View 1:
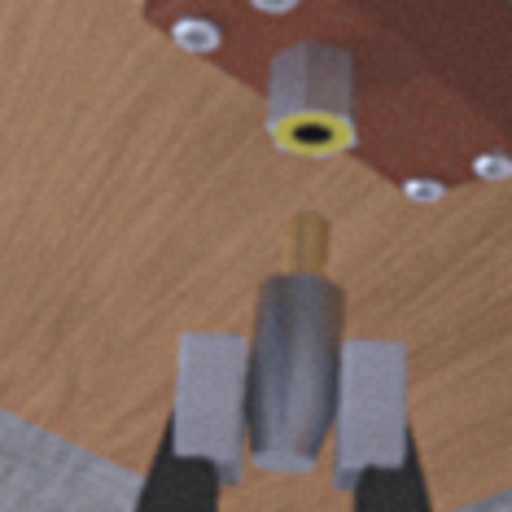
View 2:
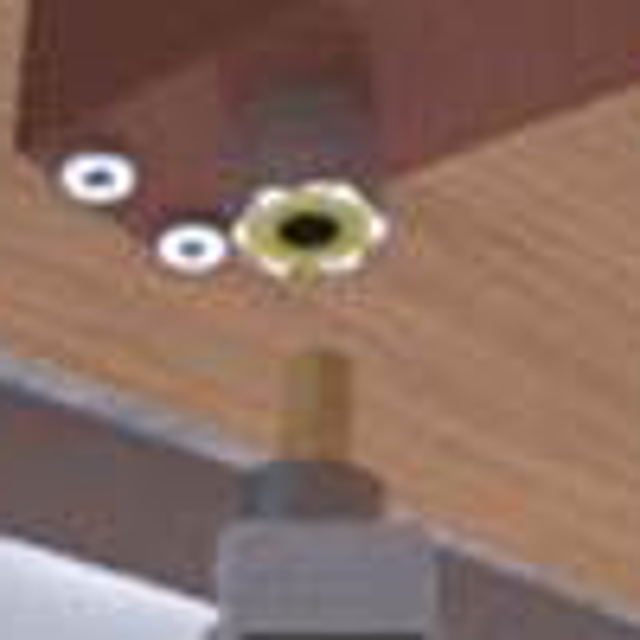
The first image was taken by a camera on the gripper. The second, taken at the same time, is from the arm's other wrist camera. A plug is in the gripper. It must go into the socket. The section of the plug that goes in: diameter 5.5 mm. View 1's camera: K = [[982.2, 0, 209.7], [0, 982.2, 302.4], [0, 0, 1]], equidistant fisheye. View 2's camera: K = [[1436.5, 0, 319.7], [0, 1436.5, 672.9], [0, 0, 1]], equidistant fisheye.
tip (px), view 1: [309, 219]
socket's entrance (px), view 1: [312, 134]
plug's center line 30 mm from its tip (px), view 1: [285, 440]
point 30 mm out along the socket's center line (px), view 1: [304, 346]
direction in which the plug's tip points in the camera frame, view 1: [0.14, -0.88, 0.46]
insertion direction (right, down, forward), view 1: [0.08, -0.92, 0.37]
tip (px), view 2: [322, 360]
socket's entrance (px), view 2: [308, 231]
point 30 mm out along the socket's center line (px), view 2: [325, 564]
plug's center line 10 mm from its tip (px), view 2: [314, 476]
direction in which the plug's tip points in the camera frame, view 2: [0.06, -0.96, 0.29]
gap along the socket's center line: 12.6 mm
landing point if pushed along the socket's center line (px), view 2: [315, 231]
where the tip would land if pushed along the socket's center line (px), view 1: [312, 136]
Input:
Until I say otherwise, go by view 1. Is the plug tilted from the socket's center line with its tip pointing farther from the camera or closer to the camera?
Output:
farther
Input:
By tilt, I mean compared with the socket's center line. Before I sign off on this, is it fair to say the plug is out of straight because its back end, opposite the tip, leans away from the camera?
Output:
No
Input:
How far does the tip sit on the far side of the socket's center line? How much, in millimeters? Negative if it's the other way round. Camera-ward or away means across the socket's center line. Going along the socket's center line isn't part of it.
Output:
0.6
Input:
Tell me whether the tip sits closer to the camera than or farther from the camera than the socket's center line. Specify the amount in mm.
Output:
farther, 0.6 mm
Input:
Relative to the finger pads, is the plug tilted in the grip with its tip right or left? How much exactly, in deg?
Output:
right, 3 degrees
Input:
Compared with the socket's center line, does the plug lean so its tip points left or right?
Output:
right
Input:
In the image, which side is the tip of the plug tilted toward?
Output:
Right
